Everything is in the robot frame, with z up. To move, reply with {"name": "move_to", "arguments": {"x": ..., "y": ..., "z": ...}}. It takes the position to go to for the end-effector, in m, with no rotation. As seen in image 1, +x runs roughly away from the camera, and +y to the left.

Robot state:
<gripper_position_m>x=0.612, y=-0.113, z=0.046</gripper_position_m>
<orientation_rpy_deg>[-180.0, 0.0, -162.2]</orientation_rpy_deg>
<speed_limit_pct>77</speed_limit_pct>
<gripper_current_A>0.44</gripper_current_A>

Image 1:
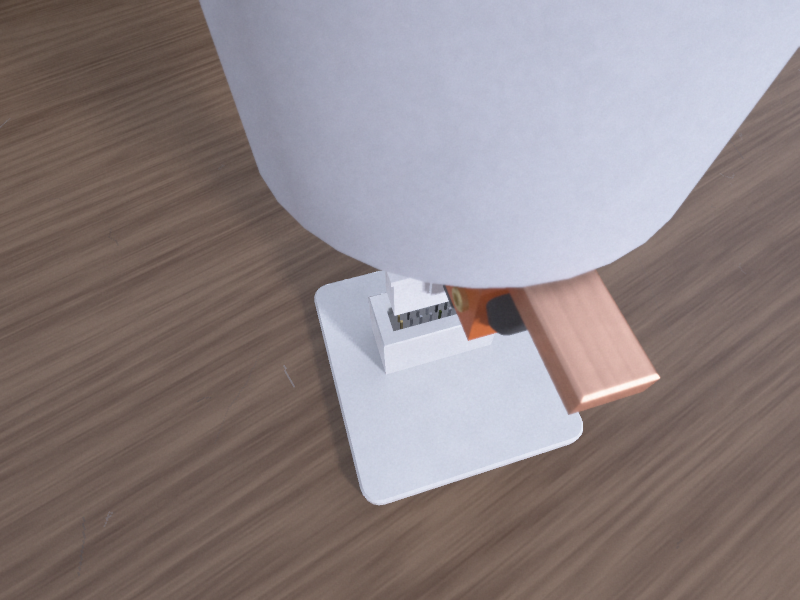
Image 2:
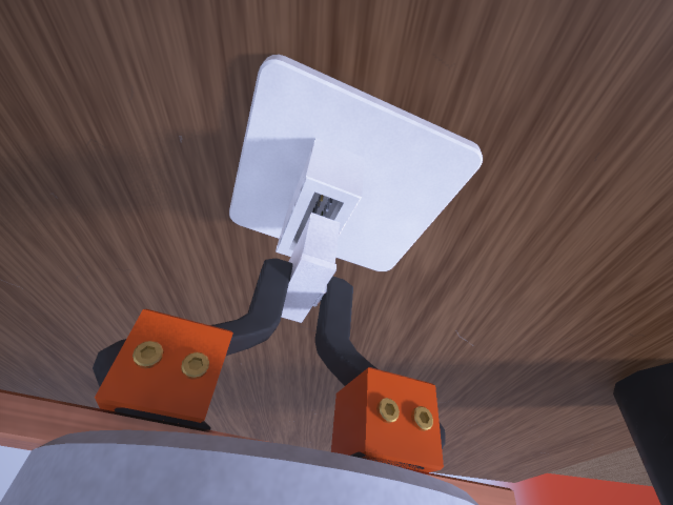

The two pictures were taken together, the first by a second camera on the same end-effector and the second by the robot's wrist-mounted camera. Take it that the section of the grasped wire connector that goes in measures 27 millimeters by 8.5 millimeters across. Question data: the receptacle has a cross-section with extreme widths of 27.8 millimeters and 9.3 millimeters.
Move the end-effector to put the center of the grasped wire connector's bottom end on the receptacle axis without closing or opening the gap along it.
{"name": "move_to", "arguments": {"x": 0.612, "y": -0.113, "z": 0.046}}
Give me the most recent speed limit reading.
77%
